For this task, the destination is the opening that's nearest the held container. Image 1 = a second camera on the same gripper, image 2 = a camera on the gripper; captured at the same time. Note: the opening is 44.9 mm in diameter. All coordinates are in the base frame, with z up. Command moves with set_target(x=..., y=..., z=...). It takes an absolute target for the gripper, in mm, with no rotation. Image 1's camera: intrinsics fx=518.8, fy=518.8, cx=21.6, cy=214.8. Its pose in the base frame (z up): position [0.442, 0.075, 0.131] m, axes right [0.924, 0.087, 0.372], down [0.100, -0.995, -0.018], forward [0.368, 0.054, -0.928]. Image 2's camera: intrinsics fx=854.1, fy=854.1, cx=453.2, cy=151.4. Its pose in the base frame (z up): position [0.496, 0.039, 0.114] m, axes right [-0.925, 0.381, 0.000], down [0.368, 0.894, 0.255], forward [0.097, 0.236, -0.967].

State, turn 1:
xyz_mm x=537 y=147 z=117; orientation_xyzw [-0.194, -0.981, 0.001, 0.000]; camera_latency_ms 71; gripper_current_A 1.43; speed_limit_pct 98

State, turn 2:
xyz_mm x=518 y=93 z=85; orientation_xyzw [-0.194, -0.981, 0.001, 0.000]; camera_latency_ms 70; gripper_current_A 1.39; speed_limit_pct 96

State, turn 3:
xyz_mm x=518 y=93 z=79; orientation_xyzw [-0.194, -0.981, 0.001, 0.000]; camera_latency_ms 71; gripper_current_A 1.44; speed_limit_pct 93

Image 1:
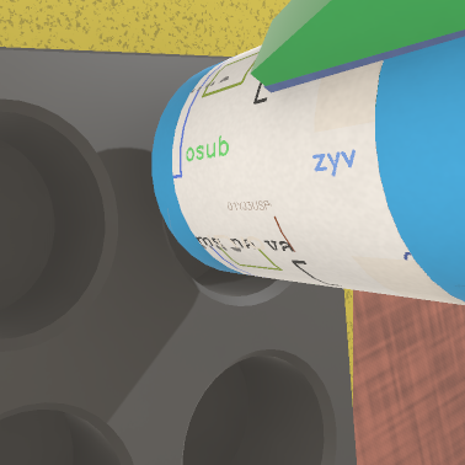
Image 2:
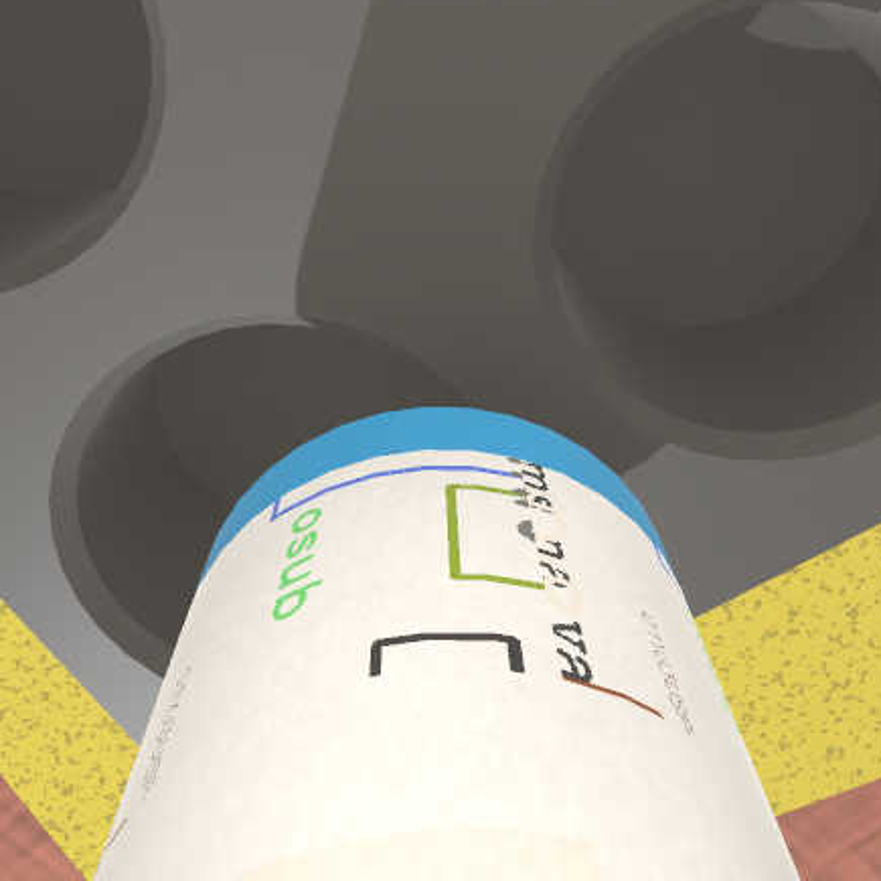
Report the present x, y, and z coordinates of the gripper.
x=518 y=93 z=79
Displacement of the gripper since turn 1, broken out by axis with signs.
x=-19 y=-54 z=-38
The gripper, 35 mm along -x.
set_target(x=483, y=93, z=79)
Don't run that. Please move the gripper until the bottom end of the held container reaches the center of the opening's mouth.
set_target(x=534, y=88, z=66)
